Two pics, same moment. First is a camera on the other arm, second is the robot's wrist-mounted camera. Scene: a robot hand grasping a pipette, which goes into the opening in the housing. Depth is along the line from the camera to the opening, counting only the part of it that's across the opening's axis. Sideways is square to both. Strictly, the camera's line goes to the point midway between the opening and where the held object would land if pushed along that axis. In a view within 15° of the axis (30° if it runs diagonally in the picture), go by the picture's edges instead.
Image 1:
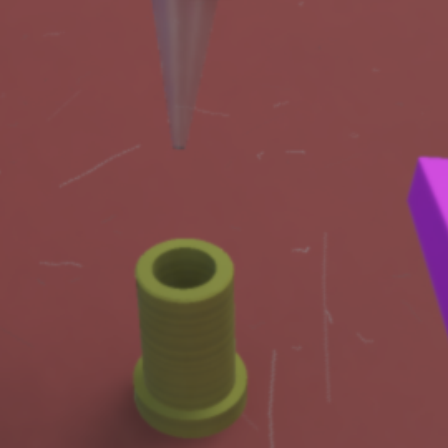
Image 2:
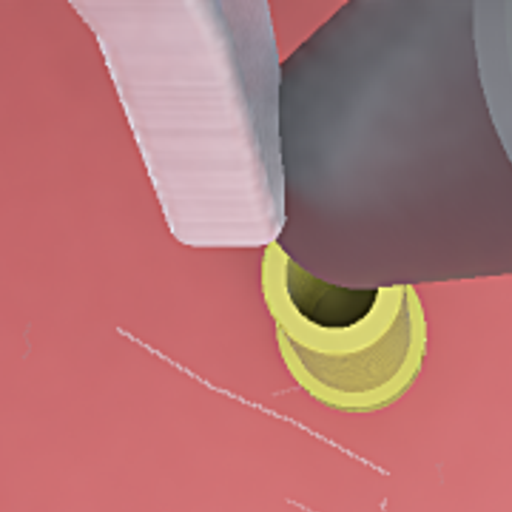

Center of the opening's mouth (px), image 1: (184, 267)
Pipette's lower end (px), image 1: (179, 147)
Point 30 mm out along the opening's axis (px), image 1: (176, 120)
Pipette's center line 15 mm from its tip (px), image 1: (182, 55)
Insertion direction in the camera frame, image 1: [0.07, 0.89, 0.46]
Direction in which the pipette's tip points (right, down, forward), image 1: [-0.03, 1.00, 0.09]
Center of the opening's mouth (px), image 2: (332, 278)
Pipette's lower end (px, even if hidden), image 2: (286, 199)
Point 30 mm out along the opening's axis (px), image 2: (299, 189)
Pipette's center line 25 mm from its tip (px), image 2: (352, 170)
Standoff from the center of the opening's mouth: 25.9 mm
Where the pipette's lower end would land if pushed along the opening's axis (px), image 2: (317, 274)
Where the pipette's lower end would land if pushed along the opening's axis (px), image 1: (185, 274)

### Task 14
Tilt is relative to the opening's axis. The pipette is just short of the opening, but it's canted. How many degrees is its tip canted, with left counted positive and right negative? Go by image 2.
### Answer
+14°

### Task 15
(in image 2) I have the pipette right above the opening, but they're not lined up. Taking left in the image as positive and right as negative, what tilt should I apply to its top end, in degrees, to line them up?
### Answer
14°

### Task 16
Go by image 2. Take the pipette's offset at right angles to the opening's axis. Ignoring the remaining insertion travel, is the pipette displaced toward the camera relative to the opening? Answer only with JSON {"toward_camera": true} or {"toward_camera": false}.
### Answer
{"toward_camera": false}

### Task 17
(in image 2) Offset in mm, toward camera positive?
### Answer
-1.0 mm

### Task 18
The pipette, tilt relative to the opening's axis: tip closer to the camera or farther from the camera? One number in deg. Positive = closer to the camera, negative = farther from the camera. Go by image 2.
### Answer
-19

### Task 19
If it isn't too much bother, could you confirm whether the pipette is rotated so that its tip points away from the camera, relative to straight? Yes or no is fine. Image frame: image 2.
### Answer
Yes
